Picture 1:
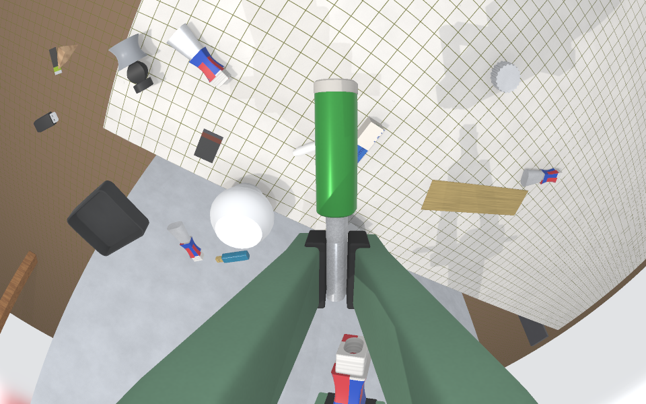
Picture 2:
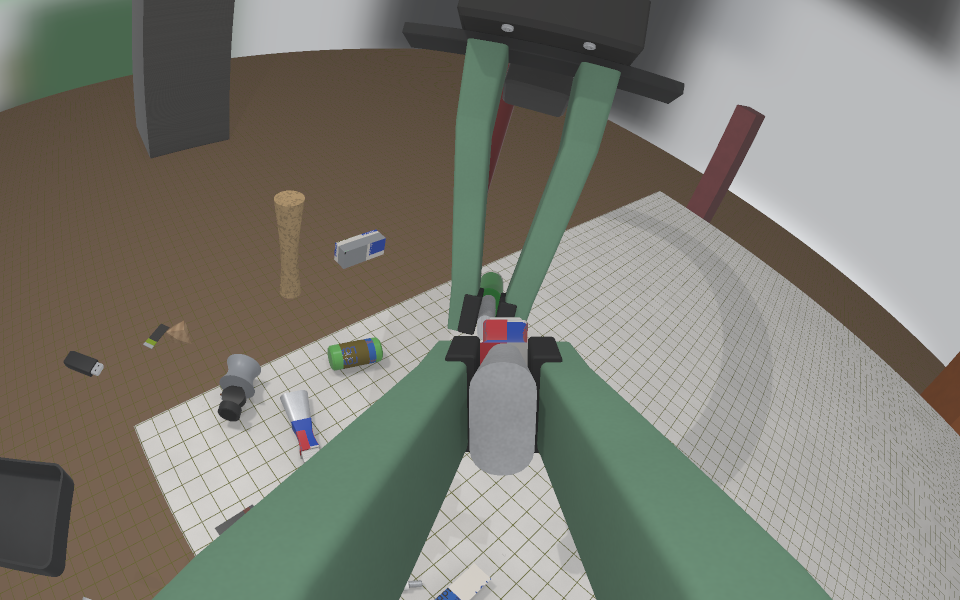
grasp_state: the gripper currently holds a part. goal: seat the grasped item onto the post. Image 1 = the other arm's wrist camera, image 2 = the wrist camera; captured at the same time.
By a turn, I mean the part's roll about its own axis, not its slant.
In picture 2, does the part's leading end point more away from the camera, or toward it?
Away
